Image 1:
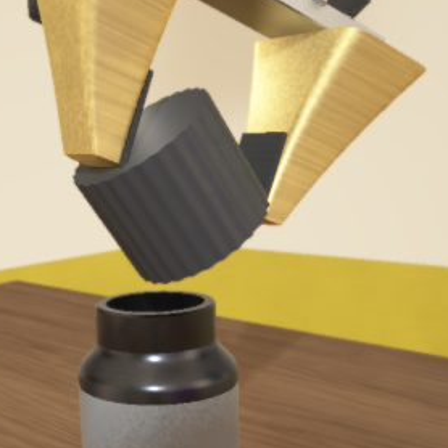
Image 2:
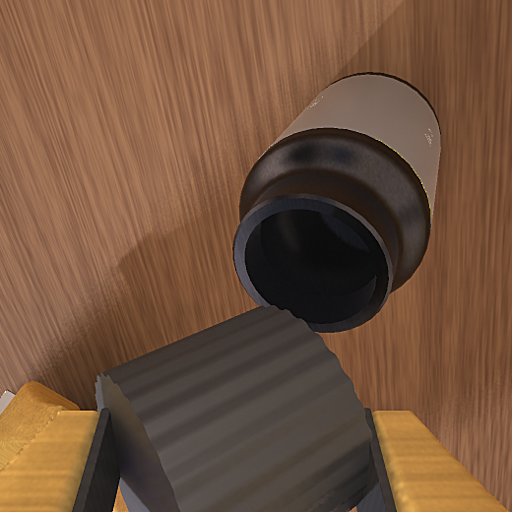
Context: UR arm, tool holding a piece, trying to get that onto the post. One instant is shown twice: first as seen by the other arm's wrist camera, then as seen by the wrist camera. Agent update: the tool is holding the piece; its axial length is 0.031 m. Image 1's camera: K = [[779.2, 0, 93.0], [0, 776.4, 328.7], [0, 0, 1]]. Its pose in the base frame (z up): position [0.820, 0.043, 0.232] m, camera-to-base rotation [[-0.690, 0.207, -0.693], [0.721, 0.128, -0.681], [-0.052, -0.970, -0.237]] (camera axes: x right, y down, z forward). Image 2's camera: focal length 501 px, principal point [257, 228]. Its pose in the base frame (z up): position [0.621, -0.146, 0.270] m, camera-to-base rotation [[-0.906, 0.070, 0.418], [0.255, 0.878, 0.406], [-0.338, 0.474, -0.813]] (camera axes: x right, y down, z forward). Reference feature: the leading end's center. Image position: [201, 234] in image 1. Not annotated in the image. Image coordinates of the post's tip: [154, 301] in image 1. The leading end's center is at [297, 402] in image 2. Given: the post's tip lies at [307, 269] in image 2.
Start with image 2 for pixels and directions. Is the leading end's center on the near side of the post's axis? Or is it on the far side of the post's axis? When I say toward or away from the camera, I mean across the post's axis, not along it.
Far side

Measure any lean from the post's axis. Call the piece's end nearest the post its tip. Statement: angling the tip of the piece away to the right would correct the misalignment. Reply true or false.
false

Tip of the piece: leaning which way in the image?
Right

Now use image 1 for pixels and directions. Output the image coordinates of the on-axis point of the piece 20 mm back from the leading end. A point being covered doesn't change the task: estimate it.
[162, 173]

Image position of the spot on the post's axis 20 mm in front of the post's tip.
[152, 230]

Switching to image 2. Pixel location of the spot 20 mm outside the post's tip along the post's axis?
[277, 332]

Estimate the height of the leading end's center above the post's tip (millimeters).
20 mm

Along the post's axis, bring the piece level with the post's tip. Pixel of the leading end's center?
[322, 334]

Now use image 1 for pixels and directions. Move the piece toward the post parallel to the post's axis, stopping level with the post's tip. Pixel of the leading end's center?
[203, 308]
